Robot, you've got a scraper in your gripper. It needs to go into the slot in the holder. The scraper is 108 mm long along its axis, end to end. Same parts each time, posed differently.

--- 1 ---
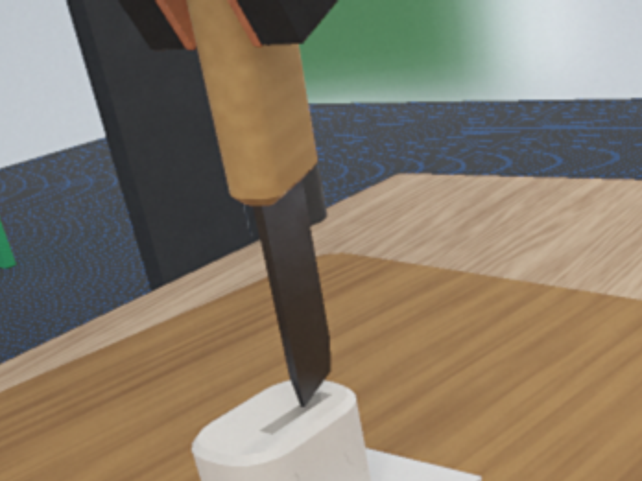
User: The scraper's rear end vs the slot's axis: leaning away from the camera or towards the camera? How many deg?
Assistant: 7° towards

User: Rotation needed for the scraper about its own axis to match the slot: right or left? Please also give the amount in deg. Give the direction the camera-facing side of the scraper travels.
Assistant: 17° left

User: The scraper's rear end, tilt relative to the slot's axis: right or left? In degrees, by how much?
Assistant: 1° right

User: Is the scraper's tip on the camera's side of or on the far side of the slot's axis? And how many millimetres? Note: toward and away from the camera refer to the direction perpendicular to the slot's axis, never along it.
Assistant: 4 mm to the far side

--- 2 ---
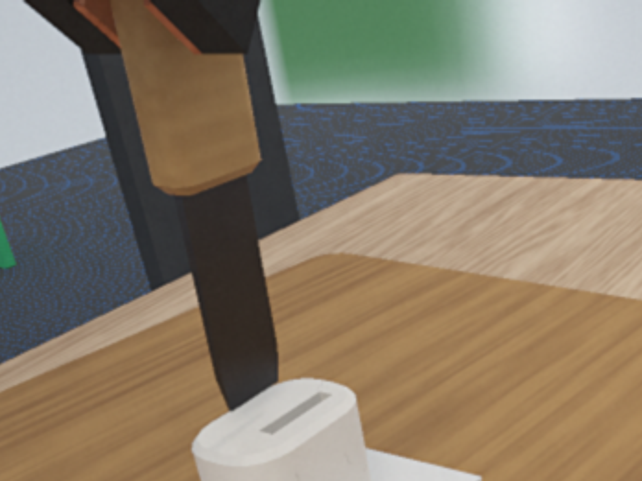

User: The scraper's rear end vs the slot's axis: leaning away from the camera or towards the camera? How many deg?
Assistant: 2° towards

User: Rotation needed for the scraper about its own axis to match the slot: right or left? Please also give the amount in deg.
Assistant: 3° left

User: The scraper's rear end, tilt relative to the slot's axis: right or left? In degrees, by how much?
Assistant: 2° right

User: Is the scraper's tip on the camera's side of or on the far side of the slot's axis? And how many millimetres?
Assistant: 3 mm to the far side

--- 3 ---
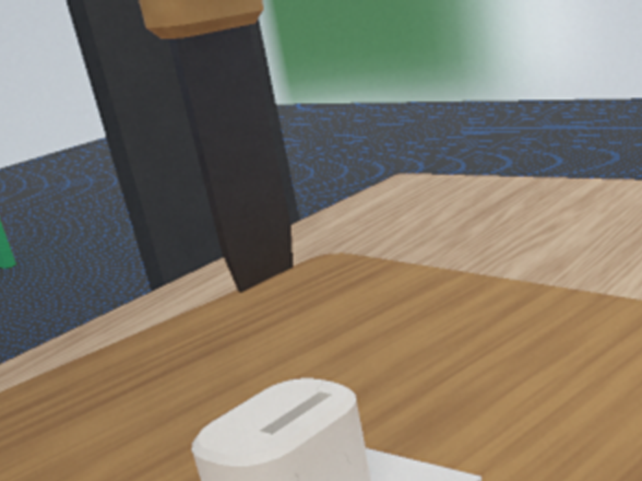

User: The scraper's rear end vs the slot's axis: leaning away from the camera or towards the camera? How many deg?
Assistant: 0°

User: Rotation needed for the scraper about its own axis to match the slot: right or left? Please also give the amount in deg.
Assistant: 0°

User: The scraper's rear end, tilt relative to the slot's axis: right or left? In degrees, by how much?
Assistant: 0°

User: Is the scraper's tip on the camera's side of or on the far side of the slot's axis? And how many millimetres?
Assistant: 0 mm

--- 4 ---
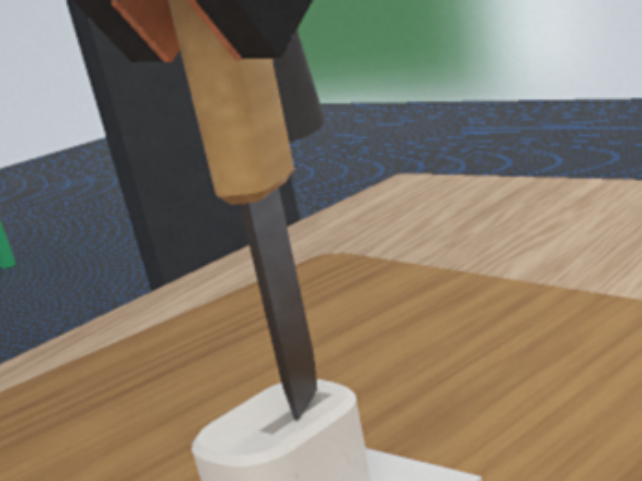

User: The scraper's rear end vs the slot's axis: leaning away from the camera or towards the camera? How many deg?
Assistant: 2° away

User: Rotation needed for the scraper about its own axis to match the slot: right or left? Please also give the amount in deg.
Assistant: 26° left

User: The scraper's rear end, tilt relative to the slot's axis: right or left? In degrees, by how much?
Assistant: 0°

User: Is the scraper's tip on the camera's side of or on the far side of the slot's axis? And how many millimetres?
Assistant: 0 mm

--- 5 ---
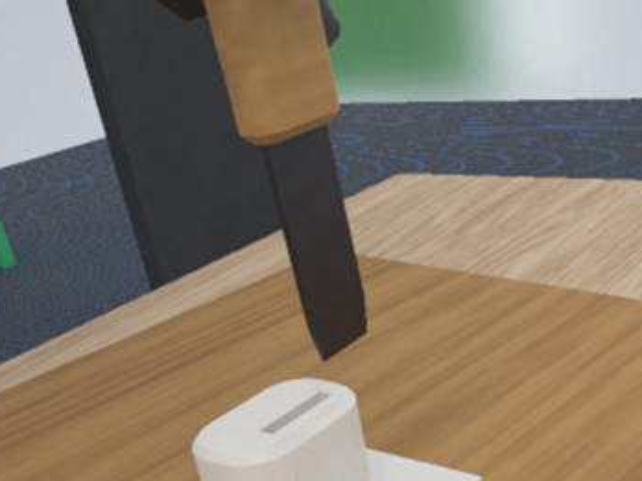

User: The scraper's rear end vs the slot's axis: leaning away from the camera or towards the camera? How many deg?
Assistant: 0°

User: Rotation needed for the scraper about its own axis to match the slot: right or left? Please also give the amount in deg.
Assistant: 1° left

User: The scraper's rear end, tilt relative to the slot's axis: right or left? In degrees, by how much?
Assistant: 2° left

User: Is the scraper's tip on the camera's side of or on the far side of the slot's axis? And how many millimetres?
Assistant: 6 mm to the far side

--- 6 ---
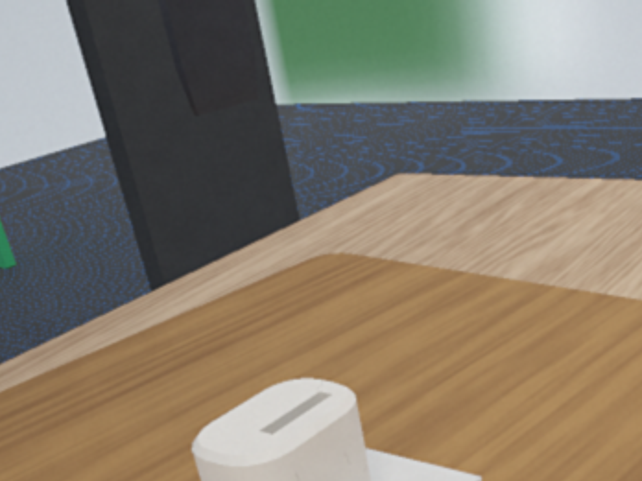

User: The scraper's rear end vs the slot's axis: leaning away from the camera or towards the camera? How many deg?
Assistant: 0°

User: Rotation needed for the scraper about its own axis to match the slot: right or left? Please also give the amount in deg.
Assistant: 0°

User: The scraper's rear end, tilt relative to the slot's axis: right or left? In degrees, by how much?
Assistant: 0°

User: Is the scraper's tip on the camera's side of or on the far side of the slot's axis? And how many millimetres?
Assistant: 0 mm

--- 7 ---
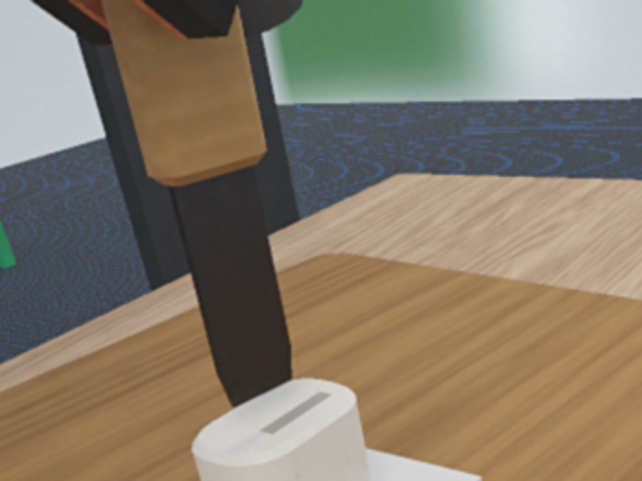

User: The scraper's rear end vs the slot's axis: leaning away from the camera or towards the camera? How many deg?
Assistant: 1° towards

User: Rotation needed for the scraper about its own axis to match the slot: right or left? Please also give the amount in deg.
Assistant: 10° right

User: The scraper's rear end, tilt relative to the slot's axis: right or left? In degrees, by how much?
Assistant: 1° right

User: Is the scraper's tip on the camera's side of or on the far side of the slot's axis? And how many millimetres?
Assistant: 2 mm to the camera's side
